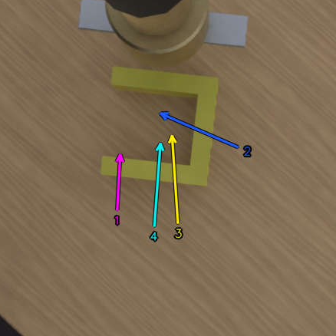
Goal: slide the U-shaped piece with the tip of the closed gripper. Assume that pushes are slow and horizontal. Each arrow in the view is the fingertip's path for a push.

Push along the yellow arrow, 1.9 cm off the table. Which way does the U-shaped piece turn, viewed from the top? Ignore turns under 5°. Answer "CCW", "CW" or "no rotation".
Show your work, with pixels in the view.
The push goes from [177, 222] to [172, 135].
In the view, it goes mostly up.
The center of mass is at [171, 128].
The push's line passes through the center of mass.
Pushing up, through the center of mass, slides it with almost no turn.
Answer: no rotation
